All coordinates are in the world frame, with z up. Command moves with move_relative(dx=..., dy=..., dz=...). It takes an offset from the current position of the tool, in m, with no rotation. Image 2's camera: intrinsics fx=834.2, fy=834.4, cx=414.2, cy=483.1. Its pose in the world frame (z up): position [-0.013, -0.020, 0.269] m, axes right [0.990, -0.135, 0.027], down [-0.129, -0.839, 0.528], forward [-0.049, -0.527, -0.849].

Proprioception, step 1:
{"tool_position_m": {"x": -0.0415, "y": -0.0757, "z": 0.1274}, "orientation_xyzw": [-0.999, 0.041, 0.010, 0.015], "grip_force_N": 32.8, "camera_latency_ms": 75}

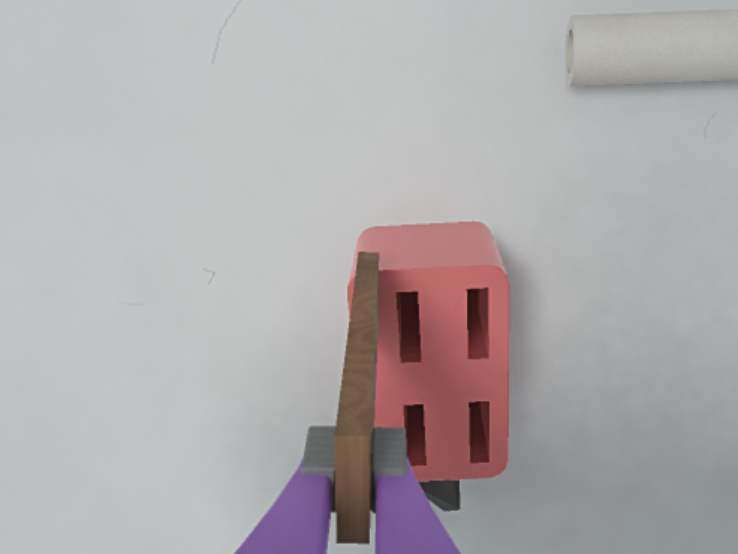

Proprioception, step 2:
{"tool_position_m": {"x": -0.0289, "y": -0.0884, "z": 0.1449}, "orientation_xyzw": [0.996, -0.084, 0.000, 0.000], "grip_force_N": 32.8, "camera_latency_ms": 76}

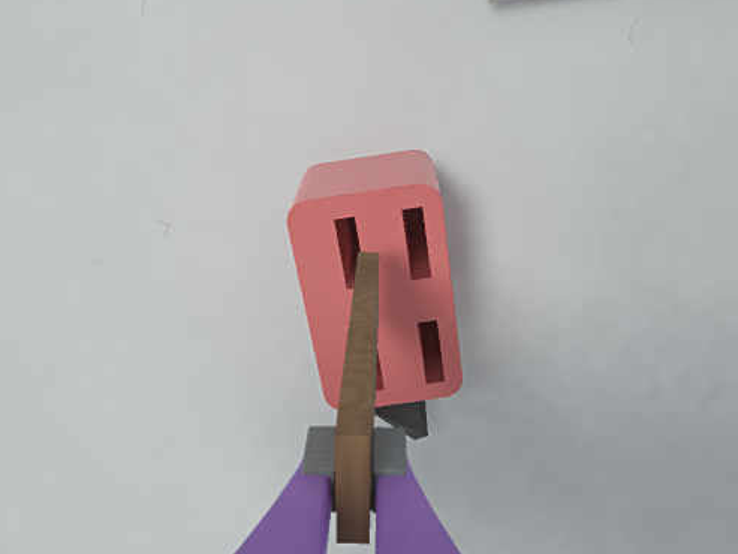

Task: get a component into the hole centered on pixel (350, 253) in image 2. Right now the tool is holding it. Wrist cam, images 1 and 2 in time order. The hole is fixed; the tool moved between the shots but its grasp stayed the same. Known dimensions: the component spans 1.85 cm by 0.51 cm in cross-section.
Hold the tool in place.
move_relative(dx=0.0000, dy=0.0000, dz=0.0000)
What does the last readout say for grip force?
32.8 N
